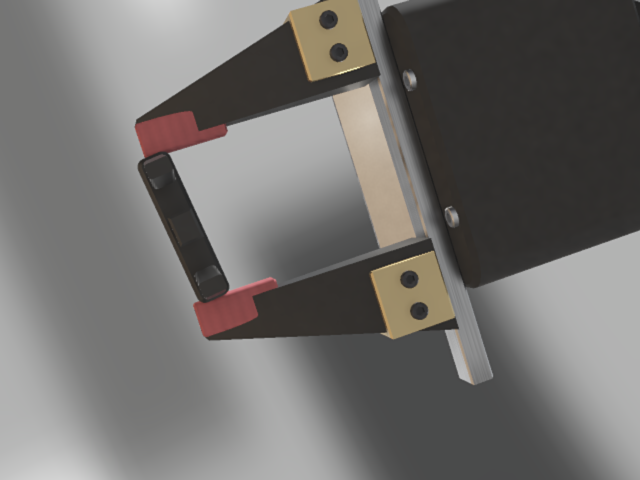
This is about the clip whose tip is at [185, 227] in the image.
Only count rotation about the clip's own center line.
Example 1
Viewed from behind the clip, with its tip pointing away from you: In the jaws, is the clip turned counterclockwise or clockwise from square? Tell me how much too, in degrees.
clockwise, 7 deg
